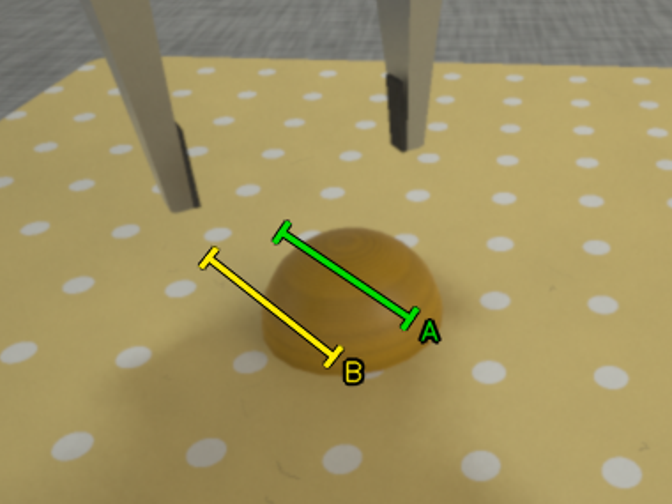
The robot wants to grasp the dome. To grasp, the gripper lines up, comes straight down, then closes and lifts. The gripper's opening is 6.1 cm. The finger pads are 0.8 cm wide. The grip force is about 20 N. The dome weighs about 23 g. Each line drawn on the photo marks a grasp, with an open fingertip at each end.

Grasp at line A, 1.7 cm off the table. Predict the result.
It slips out of the fingers as they lift.
